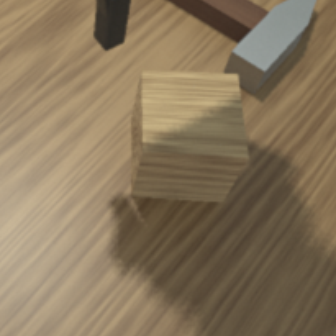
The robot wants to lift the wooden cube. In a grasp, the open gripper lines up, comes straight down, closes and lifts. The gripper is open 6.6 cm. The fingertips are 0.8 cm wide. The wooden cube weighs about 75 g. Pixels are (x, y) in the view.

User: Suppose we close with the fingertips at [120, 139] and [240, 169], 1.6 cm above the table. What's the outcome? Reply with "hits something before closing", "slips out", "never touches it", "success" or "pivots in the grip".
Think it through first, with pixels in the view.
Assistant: Way in: clear.
The fingers overlap it by 3.4 cm from their tips.
Width at the pads: 5.2 cm
Once gripped, the pads press on it about 10° from head-on.
Weight: about 75 g
Center of mass: [183, 137], 0.6 cm horizontally from the middle of where it's gripped
The pads can hold that.
Answer: success
